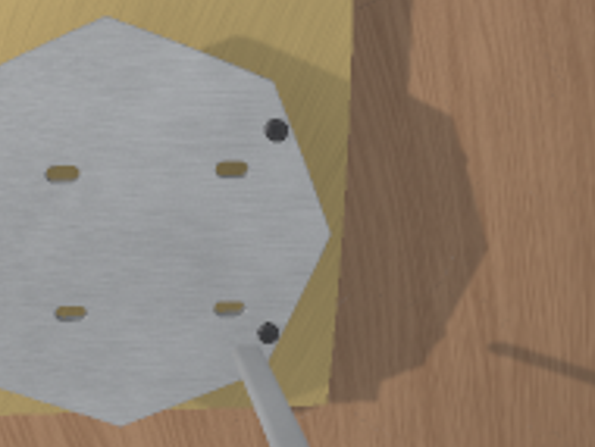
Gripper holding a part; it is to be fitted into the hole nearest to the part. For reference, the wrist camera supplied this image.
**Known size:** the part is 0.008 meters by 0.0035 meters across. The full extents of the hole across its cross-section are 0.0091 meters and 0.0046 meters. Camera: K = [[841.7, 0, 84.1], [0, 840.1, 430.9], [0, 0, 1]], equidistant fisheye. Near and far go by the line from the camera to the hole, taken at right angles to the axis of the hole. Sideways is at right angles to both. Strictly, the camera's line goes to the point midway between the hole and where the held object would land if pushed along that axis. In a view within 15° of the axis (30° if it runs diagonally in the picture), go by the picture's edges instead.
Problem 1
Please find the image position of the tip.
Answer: [246, 351]

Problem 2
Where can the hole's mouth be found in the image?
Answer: [229, 309]

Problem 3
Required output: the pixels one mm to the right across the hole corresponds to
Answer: 3.5

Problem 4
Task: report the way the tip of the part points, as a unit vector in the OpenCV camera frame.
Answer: [-0.02, -0.49, 0.87]

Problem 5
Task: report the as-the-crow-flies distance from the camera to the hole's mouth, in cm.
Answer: 23.9 cm

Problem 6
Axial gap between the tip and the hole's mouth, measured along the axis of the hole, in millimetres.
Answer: 23.2 mm

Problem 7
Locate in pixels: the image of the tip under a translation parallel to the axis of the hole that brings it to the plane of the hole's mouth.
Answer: [233, 315]

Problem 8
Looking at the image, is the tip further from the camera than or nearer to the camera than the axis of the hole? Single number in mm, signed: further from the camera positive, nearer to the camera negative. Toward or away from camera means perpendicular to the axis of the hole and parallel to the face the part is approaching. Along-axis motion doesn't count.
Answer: +2.3

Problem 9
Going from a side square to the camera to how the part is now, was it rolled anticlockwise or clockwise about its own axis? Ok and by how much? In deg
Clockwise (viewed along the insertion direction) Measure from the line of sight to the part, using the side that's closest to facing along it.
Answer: Unclear from this view: probably between 43.0 degrees clockwise and 14.0 degrees clockwise. A closer look or another angle would help.

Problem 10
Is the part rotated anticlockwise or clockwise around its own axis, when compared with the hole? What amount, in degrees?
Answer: Can't tell exactly from this view: probably between 19.0 degrees clockwise and 10.0 degrees anticlockwise. A closer look or another angle would help.

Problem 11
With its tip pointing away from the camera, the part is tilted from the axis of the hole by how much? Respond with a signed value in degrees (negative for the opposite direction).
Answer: +0.8

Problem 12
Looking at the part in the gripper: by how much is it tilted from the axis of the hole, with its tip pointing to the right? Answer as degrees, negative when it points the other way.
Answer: -2.7

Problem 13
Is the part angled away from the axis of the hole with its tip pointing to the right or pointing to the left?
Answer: Left

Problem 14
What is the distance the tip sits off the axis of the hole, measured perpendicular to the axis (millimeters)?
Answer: 2.4
